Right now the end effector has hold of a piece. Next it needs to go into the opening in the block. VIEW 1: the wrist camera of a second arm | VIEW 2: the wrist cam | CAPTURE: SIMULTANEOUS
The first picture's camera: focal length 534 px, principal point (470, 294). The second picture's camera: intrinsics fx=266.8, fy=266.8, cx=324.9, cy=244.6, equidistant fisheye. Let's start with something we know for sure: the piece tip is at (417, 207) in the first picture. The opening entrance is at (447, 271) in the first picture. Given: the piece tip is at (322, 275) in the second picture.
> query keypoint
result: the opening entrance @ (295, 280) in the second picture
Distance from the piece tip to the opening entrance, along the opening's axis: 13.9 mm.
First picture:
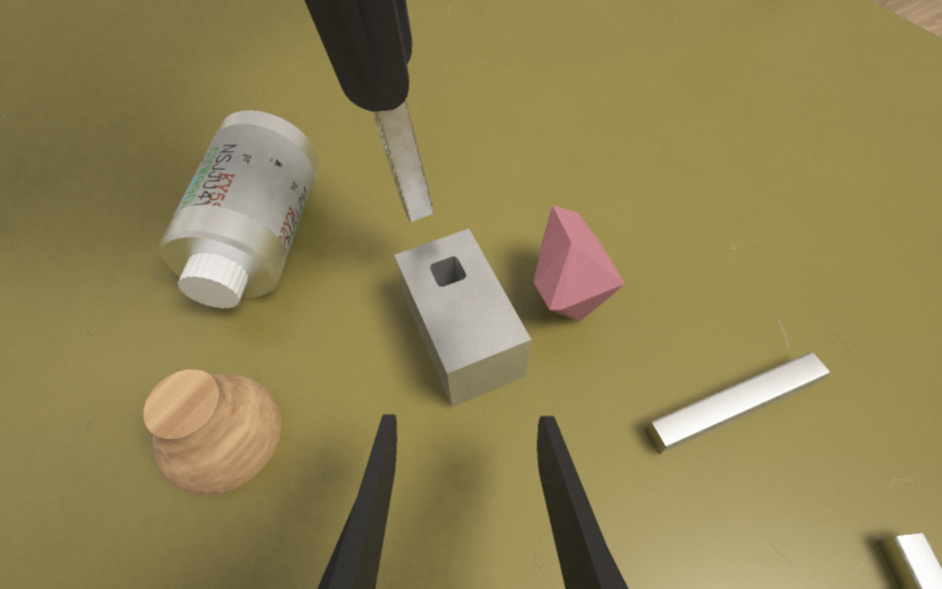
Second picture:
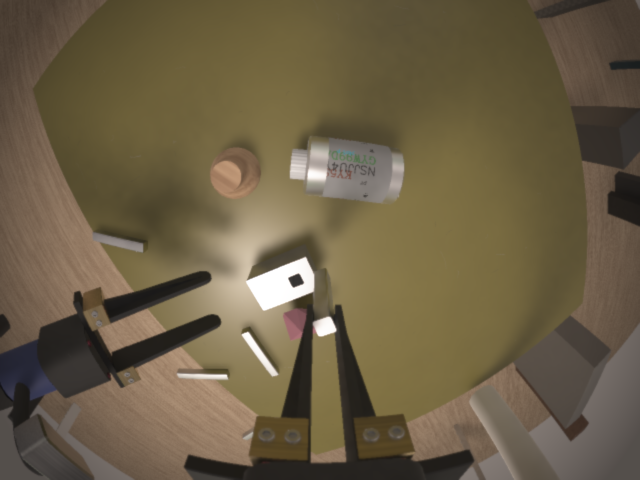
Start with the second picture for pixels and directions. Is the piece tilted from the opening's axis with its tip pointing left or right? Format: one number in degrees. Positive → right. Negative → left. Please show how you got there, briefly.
Tip at (322, 275)
50 mm back along its center line: (323, 303)
If it were straight, that would be at (327, 308)
The difference has a component of 4.3 px left
At about 1.47 px/mm, that's 4.3 / 1.47 = 2.9 mm
Its back end leans asin(2.9 / 50) = 3° that way, so its tip points right
So: 3
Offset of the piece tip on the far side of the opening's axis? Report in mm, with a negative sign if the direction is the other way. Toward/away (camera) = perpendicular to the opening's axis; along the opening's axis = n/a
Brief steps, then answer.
The second picture: tip at (322, 275), opening at (295, 280)
The first picture: tip at (417, 207), opening at (447, 271)
Let g be the gap along the axis, d the offset away from the second picture's camera, and s the offset to the right in the second picture
s ≈ 23.4 mm
In the second picture it looks -5.1 mm out along the axis: 0.47 g + 0.88 d - 0.09 s = -5.1
In the first picture it looks 27.6 mm out along the axis: 0.58 g - 0.04 d + 0.81 s = 27.6
Solving: g = 14.2 mm, d = -11.0 mm
So: -11.0
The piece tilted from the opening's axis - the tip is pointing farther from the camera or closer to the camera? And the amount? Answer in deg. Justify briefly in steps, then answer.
Tip at (322, 275)
50 mm back along its center line: (323, 303)
If it were straight, that would be at (327, 308)
The difference has a component of 4.2 px closer to the camera
At about 1.21 px/mm, that's 4.2 / 1.21 = 3.5 mm
Its back end leans asin(3.5 / 50) = 4° that way, so its tip points farther from the camera
So: 4° farther
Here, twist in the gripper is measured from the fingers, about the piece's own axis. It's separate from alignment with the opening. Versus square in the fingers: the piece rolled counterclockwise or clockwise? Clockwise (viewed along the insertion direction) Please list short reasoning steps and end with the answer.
Across its tip, its midline runs from (316, 277) to (328, 273)
Square in the fingers, that would run from (315, 275) to (328, 275)
So it's rolled about 22° counterclockwise
So: Counterclockwise
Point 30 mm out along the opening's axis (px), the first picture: (442, 224)
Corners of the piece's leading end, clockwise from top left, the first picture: (401, 203), (425, 193), (435, 212), (409, 222)
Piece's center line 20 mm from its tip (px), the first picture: (408, 175)
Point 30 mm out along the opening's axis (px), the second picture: (295, 297)
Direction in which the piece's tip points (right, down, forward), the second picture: [-0.03, -0.28, 0.96]
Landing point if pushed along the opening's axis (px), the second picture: (321, 268)
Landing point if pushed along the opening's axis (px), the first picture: (421, 229)
